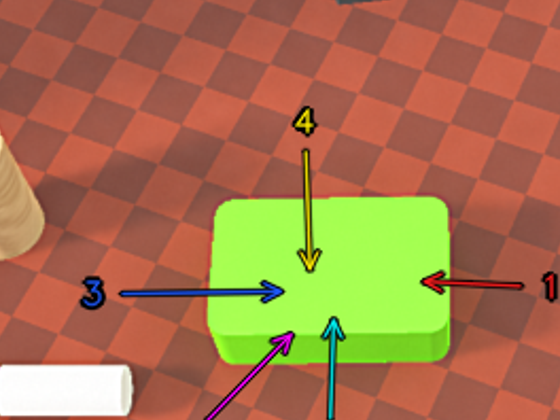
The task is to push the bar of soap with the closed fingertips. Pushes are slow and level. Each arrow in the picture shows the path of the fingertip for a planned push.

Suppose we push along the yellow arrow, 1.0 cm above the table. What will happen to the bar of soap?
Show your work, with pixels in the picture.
The push goes from [305, 151] to [309, 268].
In the picture, it goes mostly down.
The center of mass is at [332, 280].
The push's line passes left of the center of mass.
Pushing down, left of the center of mass, turns it counterclockwise.
Answer: It slides, and turns counterclockwise by about 15° (seen from above).
